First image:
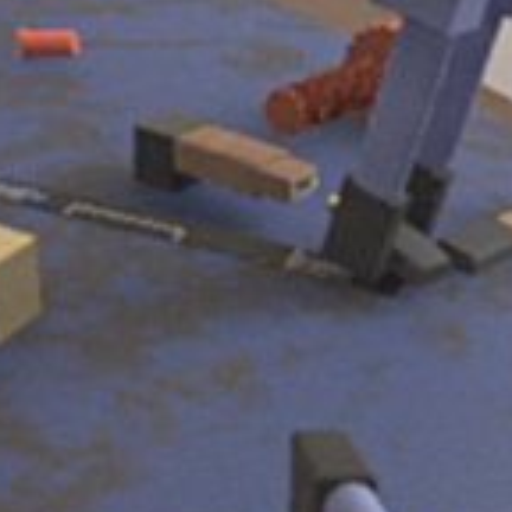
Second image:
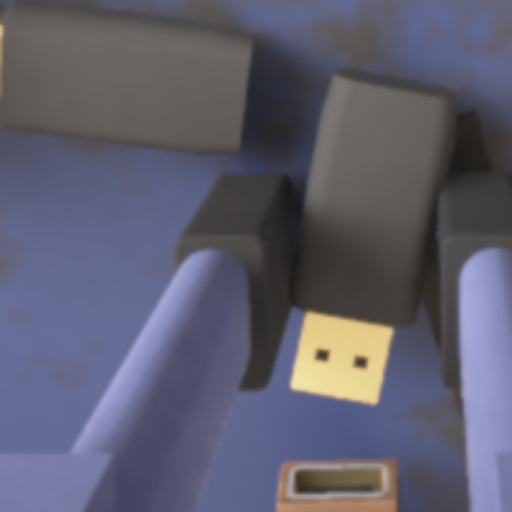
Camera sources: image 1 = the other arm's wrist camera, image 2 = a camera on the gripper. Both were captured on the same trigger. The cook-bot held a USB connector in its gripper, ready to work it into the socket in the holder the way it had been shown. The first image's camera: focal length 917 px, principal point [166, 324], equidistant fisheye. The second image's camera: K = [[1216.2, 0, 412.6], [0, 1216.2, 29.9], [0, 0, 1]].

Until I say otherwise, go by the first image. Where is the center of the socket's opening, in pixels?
[303, 185]
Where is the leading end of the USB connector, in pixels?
[339, 200]
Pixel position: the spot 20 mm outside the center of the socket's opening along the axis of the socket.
[352, 203]
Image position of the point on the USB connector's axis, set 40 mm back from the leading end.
[425, 266]
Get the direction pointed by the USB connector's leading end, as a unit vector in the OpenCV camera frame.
[-0.57, -0.58, 0.58]
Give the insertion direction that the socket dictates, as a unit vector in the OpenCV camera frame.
[-0.75, -0.37, 0.56]
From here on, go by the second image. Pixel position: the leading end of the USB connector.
[334, 390]
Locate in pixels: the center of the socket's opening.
[338, 480]
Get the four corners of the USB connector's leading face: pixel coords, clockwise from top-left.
[293, 374], [377, 390], [376, 405], [290, 389]
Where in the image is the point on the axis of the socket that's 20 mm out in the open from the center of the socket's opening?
[332, 360]
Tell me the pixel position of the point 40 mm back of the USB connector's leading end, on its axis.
[390, 112]
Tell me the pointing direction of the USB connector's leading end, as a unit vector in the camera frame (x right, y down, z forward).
[-0.20, 0.97, 0.16]
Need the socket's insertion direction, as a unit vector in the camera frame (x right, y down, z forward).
[0.02, 0.94, 0.33]
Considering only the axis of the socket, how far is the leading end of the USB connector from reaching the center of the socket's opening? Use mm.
14.7 mm
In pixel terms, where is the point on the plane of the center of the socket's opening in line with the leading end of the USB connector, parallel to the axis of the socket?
[338, 477]
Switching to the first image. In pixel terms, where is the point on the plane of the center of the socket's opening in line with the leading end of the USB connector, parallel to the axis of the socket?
[302, 187]
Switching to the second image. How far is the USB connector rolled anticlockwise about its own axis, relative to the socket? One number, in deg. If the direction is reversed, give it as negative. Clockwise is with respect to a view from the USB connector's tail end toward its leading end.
-2
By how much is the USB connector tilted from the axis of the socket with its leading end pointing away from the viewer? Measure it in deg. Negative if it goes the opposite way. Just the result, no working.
-9
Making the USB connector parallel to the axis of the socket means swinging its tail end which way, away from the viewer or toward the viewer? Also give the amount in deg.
Toward, 9 deg
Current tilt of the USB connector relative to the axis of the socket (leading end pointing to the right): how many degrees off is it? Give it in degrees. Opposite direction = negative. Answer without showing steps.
-13
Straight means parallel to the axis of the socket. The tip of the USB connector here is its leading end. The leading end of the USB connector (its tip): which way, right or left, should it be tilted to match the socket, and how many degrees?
Right, 13°
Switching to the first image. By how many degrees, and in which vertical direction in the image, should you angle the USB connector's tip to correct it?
14° down
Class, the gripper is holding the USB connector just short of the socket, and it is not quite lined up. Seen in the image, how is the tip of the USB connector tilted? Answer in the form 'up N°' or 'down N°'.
up 14°
